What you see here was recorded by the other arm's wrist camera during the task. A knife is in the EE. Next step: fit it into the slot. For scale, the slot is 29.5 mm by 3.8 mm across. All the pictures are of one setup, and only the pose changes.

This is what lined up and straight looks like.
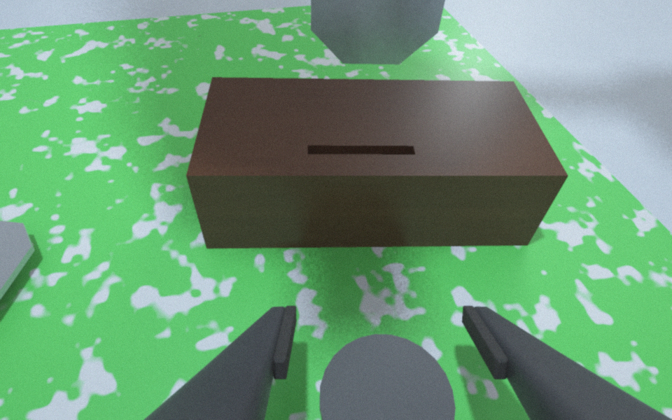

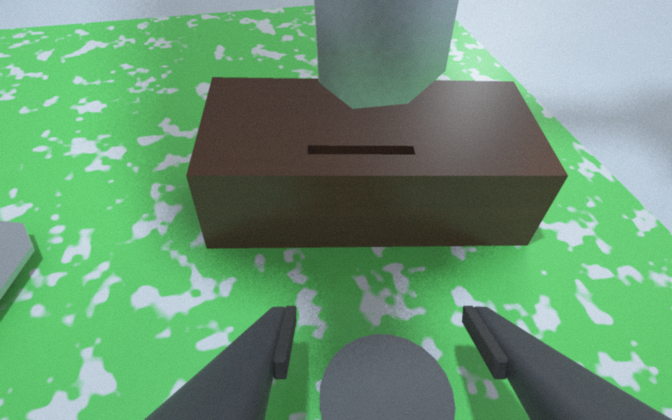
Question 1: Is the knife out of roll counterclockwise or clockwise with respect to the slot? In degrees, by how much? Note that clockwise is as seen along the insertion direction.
counterclockwise, 5°

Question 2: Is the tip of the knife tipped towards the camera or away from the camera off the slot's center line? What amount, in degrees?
away, 2°
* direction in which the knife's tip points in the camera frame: [0.02, 0.65, 0.76]
